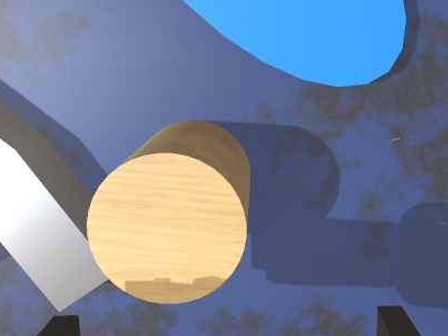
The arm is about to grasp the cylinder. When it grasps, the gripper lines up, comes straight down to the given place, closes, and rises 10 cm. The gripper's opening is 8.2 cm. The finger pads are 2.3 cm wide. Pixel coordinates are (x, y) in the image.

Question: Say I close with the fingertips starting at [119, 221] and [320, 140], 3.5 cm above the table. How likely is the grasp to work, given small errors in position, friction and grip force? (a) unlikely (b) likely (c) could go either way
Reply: c
